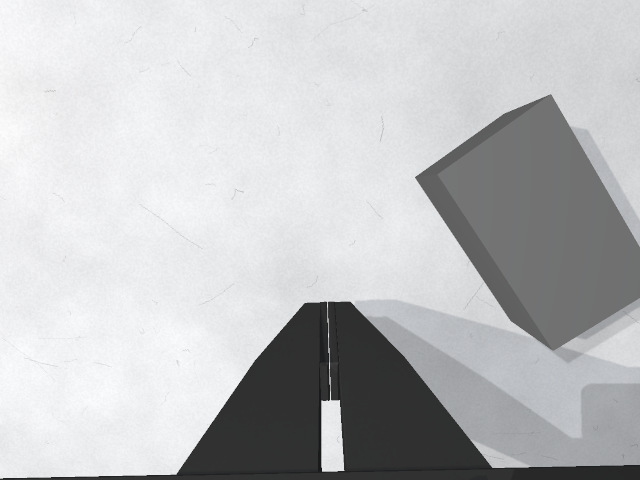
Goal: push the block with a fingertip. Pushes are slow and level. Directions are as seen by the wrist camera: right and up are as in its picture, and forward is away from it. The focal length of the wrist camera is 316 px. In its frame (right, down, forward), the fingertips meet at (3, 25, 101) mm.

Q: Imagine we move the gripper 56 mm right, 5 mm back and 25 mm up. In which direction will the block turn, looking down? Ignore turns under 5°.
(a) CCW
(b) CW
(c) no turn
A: c
